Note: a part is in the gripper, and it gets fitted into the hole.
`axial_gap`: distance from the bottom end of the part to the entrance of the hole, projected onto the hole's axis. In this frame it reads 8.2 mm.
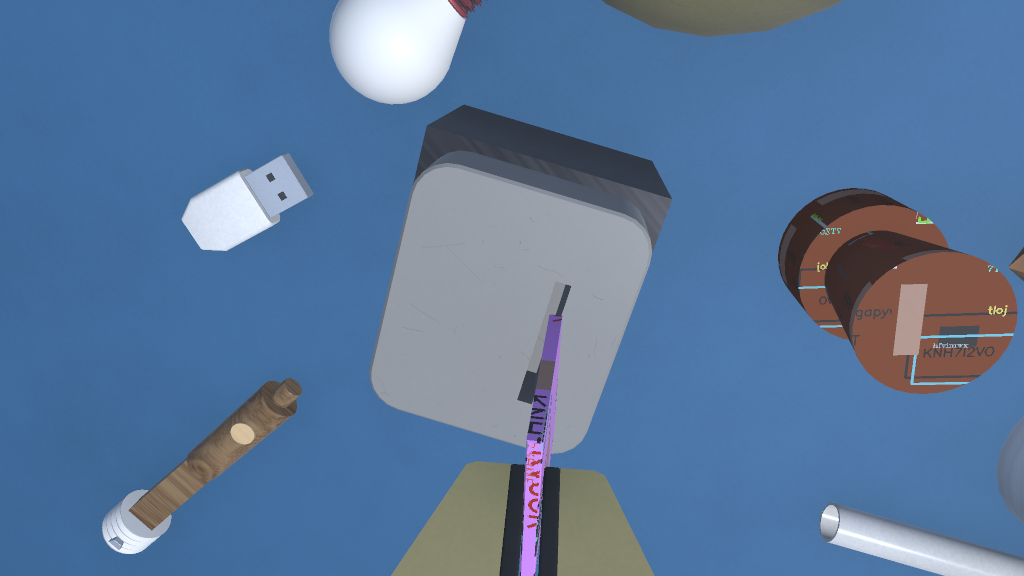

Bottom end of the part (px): (551, 375)
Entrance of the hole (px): (543, 344)
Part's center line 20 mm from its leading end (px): (540, 453)
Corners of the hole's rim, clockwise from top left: (555, 281), (571, 286), (531, 404), (517, 399)
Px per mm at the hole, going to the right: 5.5
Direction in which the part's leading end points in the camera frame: [0.14, -0.45, 0.88]
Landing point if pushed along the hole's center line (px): (553, 354)
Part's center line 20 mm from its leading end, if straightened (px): (545, 439)
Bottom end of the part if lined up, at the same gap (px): (540, 365)
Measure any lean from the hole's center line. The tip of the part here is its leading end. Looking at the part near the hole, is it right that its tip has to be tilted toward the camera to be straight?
No
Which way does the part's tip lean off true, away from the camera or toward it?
Toward
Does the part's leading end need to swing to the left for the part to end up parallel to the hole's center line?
Yes
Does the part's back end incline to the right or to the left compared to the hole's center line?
Left
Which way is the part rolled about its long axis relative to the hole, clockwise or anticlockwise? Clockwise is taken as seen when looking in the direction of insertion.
Anticlockwise
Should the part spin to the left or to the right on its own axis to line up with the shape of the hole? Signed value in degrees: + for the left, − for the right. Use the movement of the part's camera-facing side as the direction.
-13
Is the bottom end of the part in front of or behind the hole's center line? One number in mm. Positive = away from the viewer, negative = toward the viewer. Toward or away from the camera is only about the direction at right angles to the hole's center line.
1.7
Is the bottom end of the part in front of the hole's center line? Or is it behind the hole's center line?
Behind
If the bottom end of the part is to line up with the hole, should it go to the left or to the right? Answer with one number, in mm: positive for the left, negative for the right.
2.1
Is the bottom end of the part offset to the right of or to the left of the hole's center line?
Right
